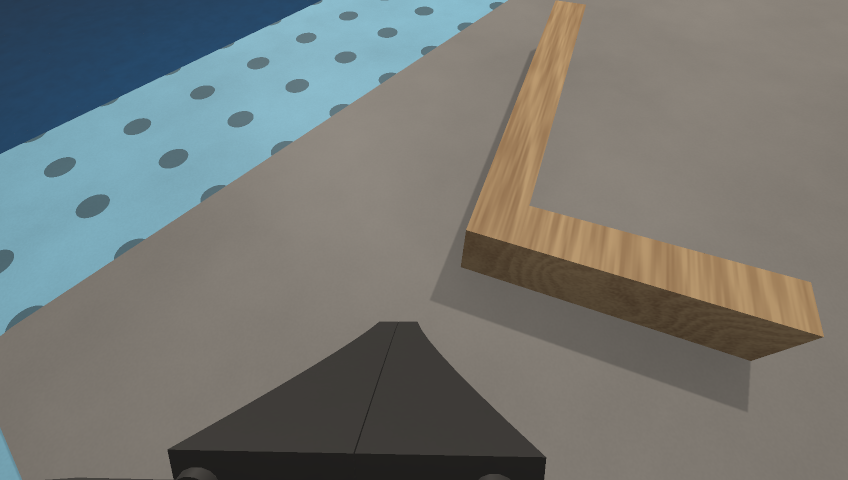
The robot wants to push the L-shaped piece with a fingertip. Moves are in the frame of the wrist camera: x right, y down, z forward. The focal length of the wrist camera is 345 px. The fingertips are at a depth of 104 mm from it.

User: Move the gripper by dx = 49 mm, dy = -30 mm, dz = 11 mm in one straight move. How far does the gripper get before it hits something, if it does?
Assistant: About 35 mm
